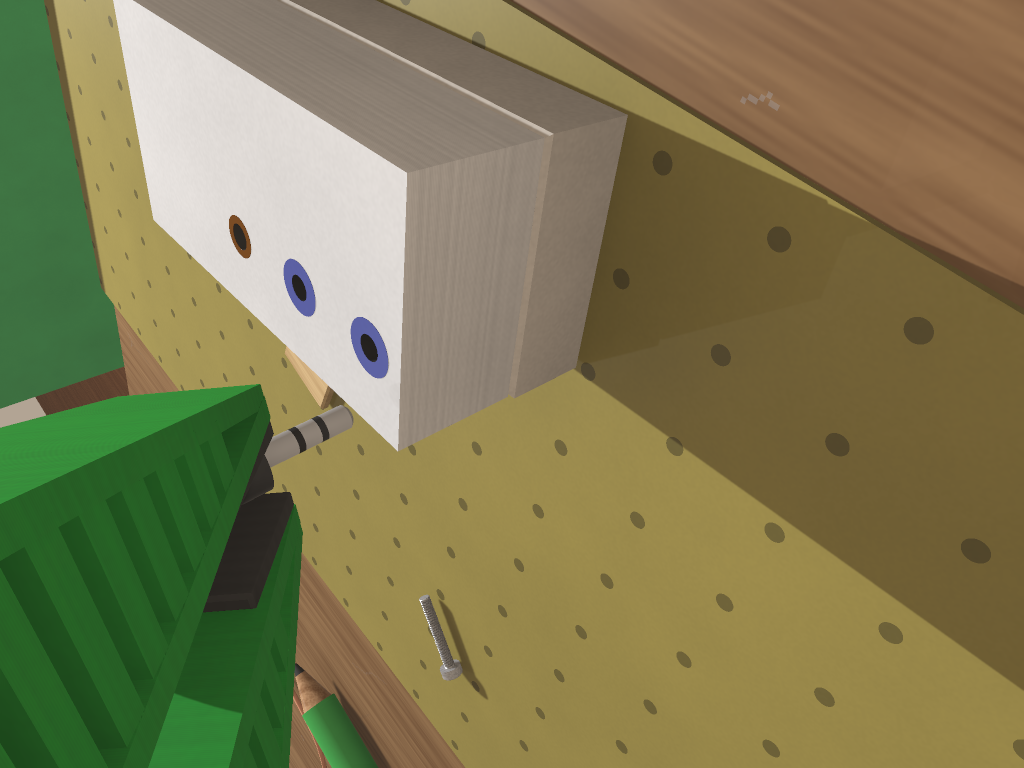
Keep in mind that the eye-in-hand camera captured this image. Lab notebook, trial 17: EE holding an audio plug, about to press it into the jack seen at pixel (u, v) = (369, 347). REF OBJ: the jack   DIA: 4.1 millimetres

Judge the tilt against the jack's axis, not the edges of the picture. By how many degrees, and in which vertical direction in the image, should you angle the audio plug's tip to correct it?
2° down
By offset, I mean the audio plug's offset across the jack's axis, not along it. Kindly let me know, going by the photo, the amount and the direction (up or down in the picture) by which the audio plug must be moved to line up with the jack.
Up, 7 mm
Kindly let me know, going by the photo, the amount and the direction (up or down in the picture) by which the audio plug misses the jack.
Down, 7 mm
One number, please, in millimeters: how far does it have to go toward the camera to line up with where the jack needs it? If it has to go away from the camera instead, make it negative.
+5 mm
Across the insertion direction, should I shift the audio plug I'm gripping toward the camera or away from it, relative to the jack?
I should shift it toward the camera.
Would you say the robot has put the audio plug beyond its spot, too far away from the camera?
Yes
